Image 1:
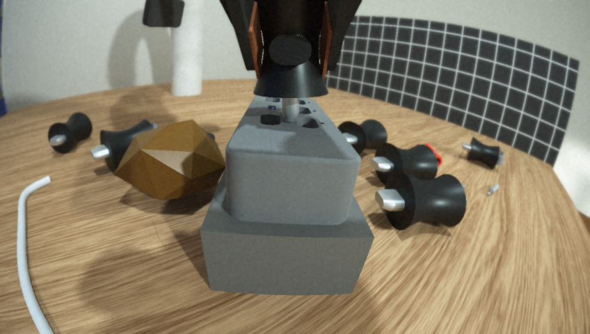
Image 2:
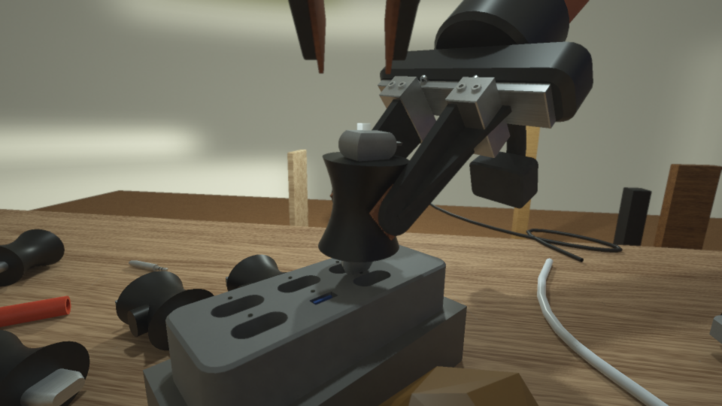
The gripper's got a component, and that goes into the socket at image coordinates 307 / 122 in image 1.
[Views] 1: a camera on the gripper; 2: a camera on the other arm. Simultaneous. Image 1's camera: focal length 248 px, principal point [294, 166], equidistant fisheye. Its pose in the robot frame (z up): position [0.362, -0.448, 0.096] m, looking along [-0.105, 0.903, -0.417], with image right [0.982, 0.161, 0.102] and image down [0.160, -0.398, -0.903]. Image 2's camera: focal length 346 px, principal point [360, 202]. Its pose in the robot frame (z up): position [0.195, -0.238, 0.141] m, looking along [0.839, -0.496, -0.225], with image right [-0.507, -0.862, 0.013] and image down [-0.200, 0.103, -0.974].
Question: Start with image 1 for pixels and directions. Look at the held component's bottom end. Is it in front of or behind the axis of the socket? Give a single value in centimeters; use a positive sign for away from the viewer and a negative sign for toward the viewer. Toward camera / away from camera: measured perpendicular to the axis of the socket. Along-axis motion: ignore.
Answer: -0.04
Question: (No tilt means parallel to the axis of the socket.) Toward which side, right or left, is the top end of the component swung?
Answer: left
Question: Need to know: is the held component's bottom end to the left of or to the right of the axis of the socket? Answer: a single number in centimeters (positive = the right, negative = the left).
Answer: -0.87
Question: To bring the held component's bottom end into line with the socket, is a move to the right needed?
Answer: yes
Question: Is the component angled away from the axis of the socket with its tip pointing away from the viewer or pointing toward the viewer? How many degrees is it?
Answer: away, 1 degree
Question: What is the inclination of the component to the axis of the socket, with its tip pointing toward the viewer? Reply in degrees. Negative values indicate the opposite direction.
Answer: -1
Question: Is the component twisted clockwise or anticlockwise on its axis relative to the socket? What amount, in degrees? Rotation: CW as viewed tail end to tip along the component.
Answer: clockwise, 4 degrees
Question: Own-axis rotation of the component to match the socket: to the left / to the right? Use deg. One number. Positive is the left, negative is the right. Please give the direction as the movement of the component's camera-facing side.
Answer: -4
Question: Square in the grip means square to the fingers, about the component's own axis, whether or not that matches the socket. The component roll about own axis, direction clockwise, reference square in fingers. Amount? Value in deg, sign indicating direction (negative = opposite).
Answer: 0
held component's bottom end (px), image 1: [290, 118]
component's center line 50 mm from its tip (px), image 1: [291, 21]
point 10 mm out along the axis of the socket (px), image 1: [309, 103]
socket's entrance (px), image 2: [347, 266]
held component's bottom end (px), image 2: [357, 269]
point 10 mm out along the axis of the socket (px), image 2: [347, 249]
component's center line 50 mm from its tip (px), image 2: [365, 177]
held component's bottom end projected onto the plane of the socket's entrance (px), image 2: [357, 271]
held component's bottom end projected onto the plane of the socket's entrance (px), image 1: [290, 120]
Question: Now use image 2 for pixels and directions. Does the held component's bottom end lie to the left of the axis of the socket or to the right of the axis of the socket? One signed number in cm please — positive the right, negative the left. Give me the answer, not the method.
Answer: 0.54
